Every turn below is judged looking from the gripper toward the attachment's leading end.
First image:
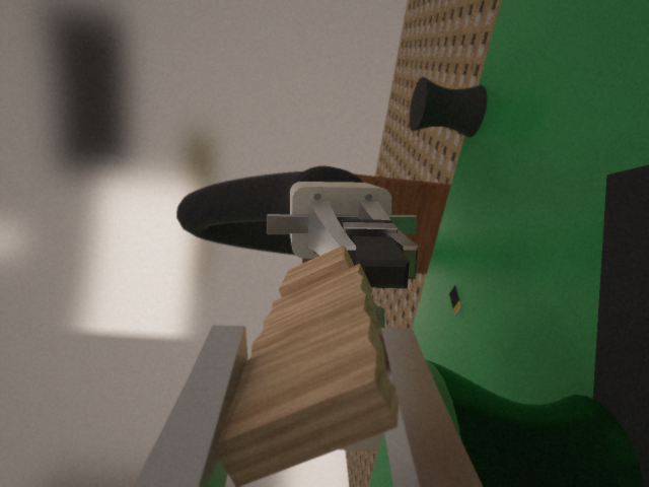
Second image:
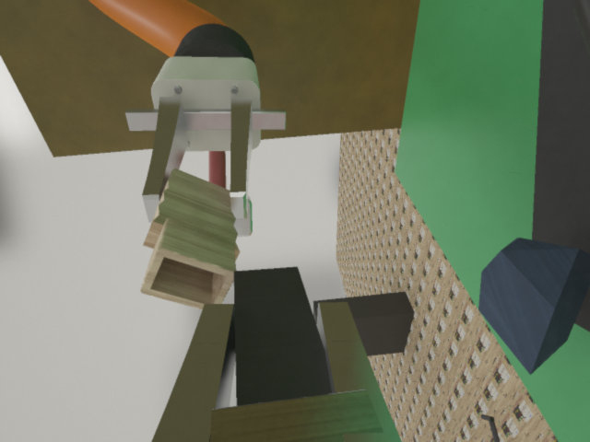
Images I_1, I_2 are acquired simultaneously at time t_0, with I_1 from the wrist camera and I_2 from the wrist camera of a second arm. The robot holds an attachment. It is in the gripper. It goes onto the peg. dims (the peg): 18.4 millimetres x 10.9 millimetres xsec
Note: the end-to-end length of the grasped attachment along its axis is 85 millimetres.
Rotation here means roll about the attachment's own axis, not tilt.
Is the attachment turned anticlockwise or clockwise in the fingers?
anticlockwise
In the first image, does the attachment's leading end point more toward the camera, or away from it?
away
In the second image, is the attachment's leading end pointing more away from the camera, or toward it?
toward
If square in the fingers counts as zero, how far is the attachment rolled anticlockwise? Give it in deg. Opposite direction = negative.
26.7
